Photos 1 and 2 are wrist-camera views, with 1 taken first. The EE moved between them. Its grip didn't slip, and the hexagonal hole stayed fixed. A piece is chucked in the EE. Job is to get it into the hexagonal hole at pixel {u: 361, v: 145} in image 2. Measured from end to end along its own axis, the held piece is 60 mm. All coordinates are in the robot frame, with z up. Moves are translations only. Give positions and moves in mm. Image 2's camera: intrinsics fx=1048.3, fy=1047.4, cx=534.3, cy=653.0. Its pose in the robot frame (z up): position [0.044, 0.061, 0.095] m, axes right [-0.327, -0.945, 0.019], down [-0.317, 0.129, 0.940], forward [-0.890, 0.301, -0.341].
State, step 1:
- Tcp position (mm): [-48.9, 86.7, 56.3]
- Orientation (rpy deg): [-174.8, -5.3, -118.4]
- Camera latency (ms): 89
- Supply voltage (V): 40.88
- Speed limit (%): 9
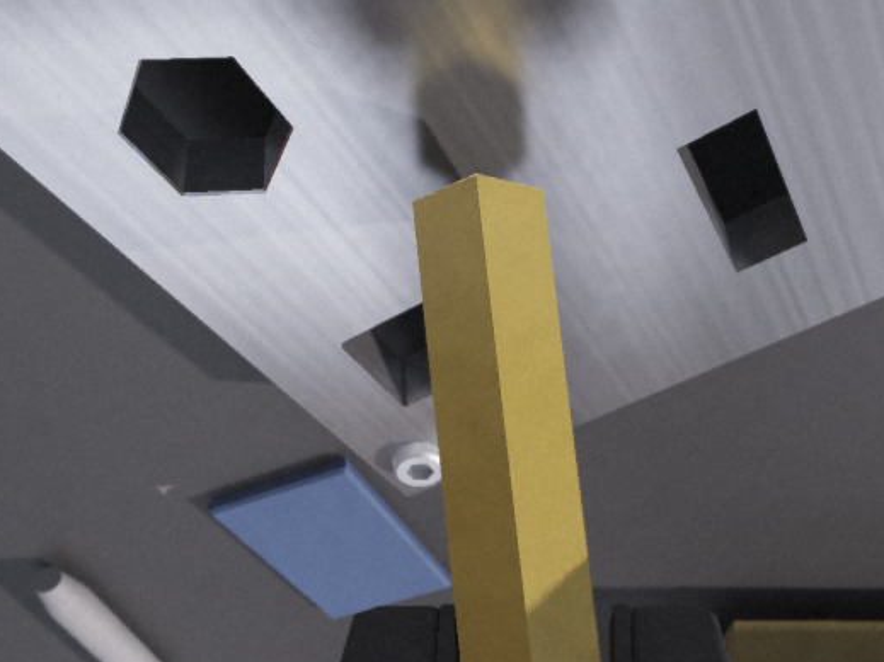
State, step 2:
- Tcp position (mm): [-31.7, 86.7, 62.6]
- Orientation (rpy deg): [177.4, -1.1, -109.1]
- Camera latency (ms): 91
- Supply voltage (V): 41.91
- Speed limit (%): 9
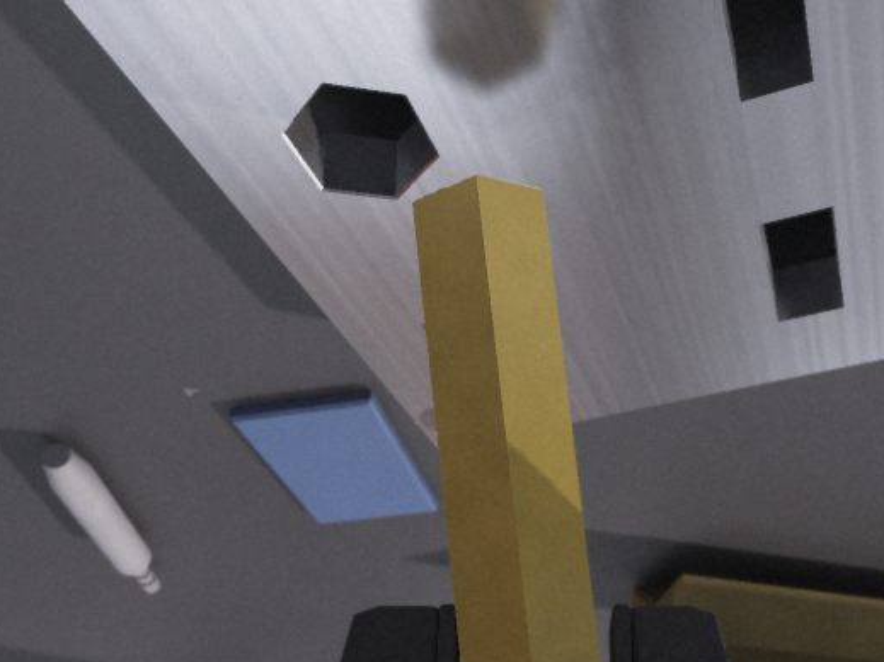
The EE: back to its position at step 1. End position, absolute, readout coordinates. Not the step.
[-48.9, 86.7, 56.3]
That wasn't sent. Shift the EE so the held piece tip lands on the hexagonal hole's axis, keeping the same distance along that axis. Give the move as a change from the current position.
[0.8, 11.2, 0.0]
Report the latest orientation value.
[177.4, -1.1, -109.1]
